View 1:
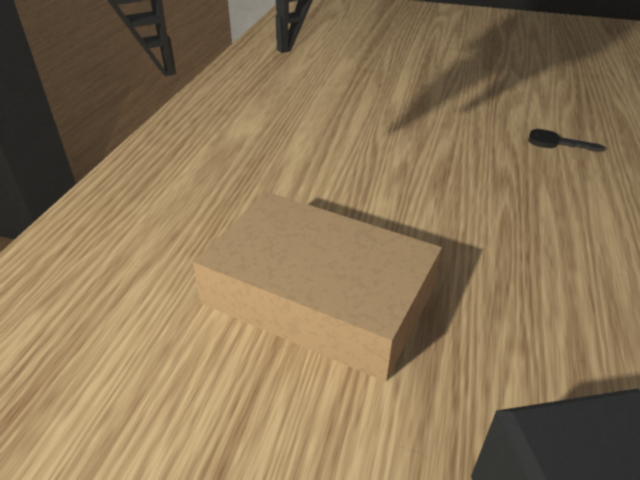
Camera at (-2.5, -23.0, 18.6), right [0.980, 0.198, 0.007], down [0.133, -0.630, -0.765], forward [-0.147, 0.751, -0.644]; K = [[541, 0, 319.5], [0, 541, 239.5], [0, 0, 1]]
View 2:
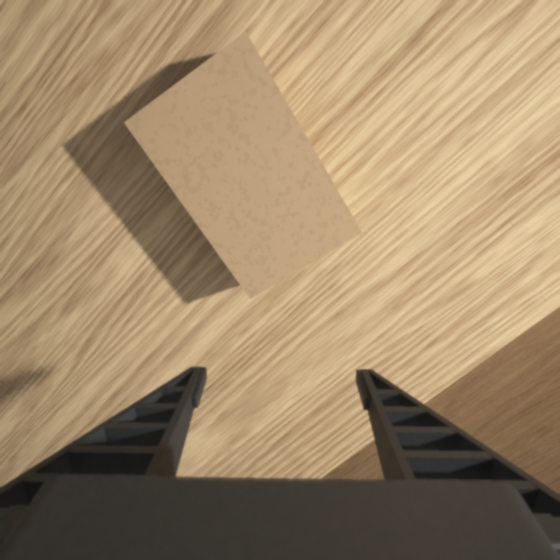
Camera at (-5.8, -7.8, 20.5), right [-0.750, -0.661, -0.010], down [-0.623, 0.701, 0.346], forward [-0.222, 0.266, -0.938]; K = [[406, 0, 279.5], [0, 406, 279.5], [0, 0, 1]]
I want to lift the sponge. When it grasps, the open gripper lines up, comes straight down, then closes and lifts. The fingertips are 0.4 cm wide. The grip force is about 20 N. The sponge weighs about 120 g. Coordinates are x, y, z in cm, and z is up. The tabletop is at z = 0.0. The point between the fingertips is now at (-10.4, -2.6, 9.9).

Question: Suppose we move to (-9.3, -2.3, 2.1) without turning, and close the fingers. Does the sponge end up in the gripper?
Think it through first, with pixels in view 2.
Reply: Open fingertips: (215, 273) and (308, 274)
Their height above the table: 2.1 cm
Way in: clear.
The fingers overlap it by 0.5 cm from their tips.
They meet a corner or a slope.
That's too steep for friction to hold.
Answer: No.
